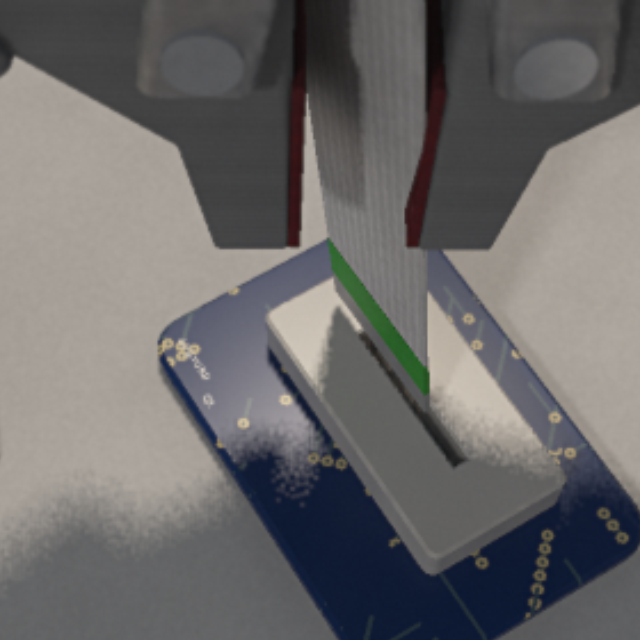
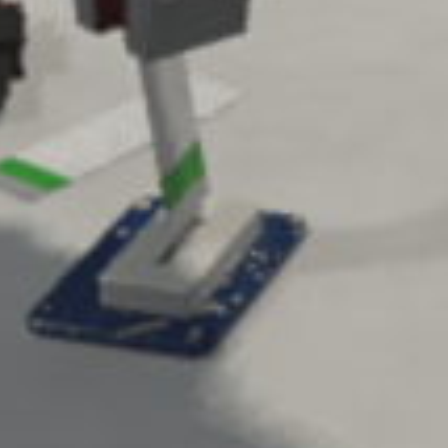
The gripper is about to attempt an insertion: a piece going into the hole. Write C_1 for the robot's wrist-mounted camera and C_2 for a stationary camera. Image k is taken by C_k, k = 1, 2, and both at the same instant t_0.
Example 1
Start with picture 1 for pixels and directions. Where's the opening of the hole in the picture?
[412, 394]

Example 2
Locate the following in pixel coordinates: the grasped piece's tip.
[381, 349]

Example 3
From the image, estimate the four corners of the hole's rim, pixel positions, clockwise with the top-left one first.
[358, 332], [372, 325], [468, 457], [454, 466]

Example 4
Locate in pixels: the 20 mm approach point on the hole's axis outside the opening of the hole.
[428, 283]

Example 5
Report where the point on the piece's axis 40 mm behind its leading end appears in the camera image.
[358, 87]

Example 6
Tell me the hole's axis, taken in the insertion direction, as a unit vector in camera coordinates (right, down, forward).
[0.02, 0.35, 0.94]

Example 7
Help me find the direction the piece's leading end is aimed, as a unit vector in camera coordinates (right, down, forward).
[0.10, 0.29, 0.95]

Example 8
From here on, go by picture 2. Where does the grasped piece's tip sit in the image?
[189, 214]

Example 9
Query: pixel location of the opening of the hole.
[181, 238]

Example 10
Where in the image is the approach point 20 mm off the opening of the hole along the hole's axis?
[173, 127]

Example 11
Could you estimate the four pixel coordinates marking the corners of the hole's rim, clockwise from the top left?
[197, 215], [206, 216], [165, 263], [155, 262]

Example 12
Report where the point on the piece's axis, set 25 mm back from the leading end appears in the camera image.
[164, 73]

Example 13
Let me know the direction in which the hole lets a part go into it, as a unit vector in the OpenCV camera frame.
[0.04, 0.90, 0.43]

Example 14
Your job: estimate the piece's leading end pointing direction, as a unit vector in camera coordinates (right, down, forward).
[0.13, 0.91, 0.39]

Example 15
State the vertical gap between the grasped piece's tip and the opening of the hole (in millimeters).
2 mm

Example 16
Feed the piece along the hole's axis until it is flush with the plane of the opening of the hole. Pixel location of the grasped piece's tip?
[190, 225]

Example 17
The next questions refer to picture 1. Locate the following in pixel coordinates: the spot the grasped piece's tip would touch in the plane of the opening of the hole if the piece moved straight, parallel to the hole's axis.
[380, 359]

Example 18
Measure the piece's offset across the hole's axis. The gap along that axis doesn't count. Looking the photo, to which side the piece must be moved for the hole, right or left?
Right

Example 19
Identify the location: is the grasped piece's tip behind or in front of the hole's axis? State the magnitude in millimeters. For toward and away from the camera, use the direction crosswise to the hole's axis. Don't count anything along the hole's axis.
behind, 3 mm

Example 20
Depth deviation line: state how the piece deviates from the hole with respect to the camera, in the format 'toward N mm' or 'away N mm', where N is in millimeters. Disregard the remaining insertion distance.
away 3 mm

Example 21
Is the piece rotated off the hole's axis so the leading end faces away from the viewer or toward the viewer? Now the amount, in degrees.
away, 3.8 deg

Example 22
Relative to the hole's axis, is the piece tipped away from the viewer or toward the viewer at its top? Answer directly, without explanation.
toward

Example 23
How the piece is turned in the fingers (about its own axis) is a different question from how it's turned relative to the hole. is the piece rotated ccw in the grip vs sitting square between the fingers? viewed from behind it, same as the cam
yes

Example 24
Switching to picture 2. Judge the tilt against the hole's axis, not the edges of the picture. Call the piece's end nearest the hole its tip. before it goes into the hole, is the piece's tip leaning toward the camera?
yes

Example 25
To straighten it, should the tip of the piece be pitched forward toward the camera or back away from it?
The tip should be pitched back away from the camera.
